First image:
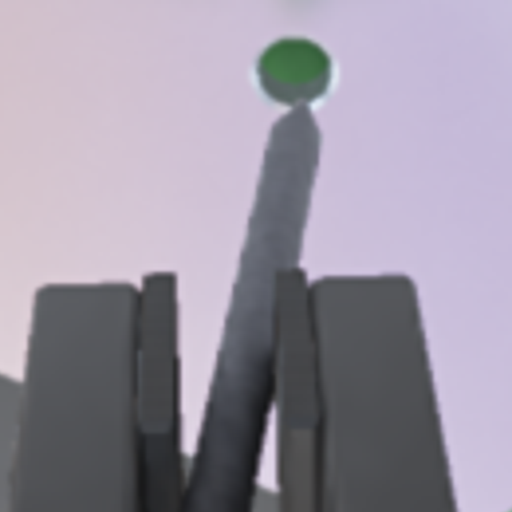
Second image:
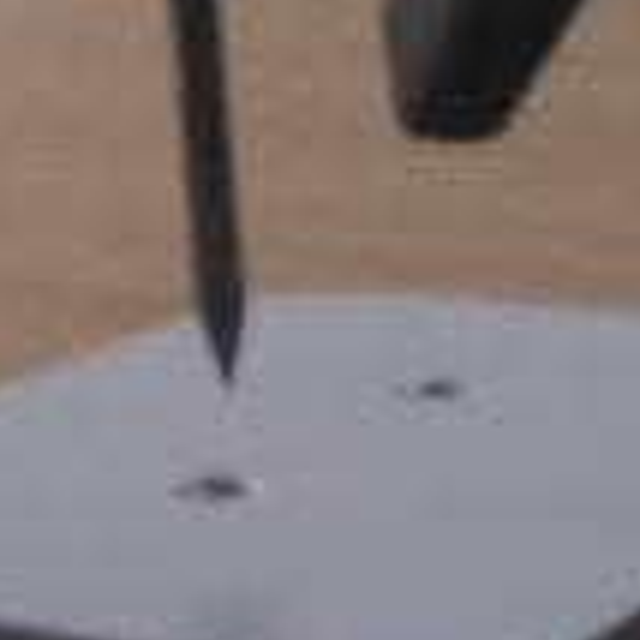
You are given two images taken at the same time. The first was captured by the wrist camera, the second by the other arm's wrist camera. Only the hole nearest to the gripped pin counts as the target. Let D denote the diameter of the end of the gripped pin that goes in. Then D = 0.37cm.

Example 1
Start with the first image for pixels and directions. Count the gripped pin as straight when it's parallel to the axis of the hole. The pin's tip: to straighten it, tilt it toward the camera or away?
Away, by 3°.

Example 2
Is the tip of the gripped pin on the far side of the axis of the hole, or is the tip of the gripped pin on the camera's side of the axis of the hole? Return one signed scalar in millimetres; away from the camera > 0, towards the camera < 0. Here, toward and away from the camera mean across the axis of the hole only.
-1

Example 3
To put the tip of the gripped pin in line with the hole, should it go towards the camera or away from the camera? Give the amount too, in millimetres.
1 mm away

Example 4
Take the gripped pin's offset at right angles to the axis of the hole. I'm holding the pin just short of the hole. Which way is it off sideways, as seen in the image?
Right.

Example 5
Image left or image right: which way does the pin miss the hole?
Image right

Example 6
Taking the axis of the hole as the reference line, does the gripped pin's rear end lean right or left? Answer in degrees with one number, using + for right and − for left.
-5

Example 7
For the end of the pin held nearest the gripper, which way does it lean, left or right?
left

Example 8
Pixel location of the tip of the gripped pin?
(303, 101)

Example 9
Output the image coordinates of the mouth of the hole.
(294, 74)

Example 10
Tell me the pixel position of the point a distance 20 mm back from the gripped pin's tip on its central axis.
(272, 247)

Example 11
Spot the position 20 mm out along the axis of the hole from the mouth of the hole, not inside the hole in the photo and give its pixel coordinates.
(291, 196)

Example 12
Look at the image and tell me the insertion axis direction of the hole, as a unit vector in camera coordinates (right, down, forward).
[0.03, -0.40, 0.91]

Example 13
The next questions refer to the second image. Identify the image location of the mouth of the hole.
(215, 487)

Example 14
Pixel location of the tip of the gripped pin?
(228, 387)

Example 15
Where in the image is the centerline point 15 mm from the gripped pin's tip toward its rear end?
(210, 185)

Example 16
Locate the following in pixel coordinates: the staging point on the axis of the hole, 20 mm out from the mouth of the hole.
(203, 223)

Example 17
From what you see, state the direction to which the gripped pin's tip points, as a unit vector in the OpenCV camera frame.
[0.09, 1.00, 0.00]

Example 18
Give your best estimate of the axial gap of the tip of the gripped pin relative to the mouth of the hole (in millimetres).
8

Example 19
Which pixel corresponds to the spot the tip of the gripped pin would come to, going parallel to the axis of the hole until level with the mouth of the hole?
(232, 490)

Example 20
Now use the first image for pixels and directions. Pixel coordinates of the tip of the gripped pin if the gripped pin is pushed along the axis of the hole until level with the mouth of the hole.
(304, 57)

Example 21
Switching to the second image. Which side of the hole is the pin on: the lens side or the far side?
the lens side

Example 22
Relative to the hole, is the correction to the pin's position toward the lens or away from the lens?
Away from the lens
